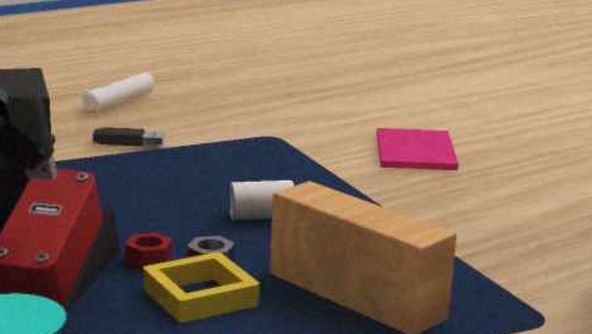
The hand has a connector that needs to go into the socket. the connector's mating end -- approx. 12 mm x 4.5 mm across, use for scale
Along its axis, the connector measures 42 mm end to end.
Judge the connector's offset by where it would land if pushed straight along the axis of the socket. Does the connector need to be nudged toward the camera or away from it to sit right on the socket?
Away from it
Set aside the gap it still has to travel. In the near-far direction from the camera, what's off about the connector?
It's too near the camera.
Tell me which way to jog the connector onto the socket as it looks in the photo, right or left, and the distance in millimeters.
Left, 2.0 millimeters
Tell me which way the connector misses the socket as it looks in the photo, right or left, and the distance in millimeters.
Right, 2.0 millimeters
